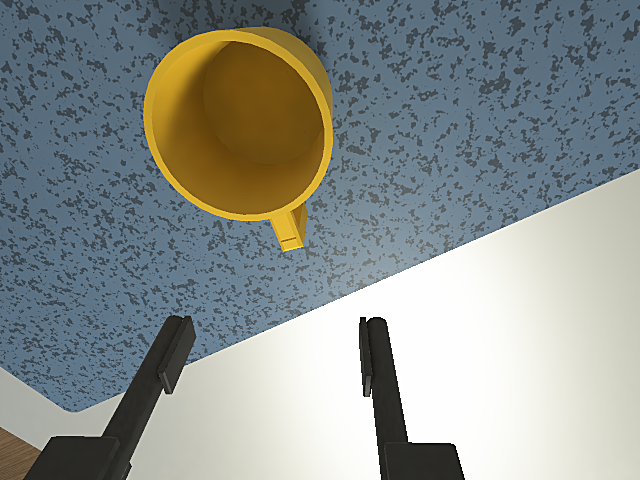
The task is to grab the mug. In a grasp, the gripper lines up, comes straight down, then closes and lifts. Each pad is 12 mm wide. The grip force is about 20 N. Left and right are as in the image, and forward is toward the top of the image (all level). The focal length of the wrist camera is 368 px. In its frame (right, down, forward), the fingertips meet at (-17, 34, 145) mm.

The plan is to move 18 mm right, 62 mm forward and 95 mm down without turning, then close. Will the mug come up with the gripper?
Yes.

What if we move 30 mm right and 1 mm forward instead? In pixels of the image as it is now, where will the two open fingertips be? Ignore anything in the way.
(270, 326) and (437, 327)

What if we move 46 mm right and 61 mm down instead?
(315, 245) and (438, 246)

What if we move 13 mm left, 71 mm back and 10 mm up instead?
(187, 450) and (324, 453)

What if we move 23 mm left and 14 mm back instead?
(146, 349) and (301, 351)

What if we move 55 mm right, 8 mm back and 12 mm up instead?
(331, 366) and (507, 368)

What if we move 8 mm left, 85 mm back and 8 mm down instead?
(212, 432) and (334, 434)

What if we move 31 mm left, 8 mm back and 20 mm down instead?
(144, 306) and (286, 307)
